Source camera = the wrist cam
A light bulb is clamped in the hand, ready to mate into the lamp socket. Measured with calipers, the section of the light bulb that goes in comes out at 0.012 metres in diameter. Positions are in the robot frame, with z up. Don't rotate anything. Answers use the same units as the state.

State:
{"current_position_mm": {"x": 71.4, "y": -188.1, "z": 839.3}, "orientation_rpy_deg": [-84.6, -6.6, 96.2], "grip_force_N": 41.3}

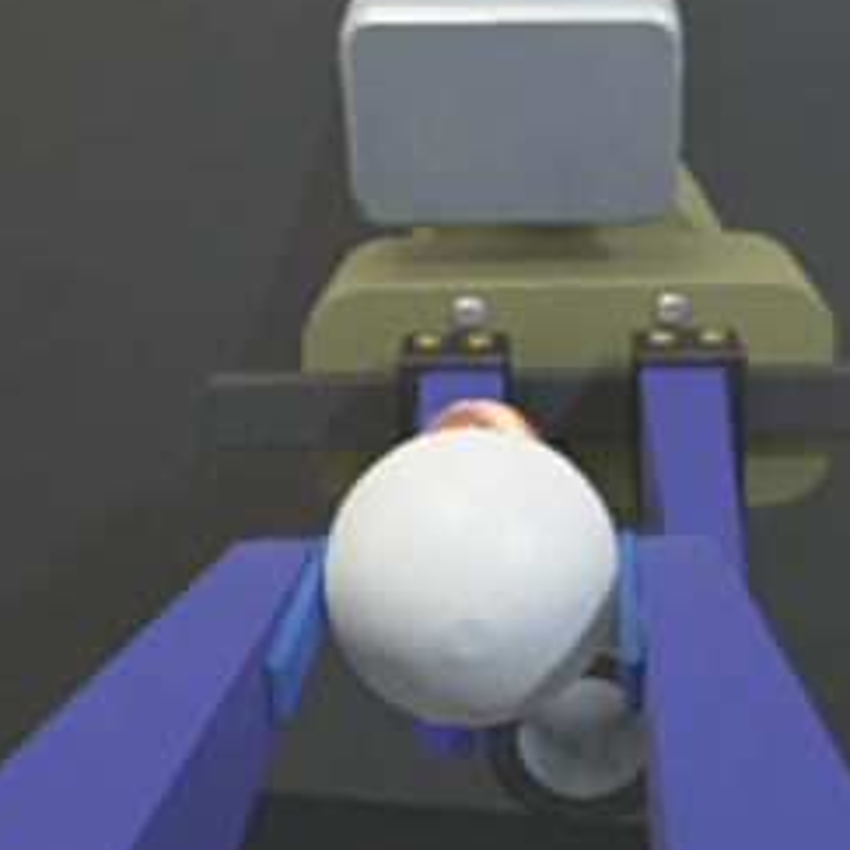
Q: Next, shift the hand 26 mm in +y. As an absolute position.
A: {"x": 71.4, "y": -162.1, "z": 839.3}
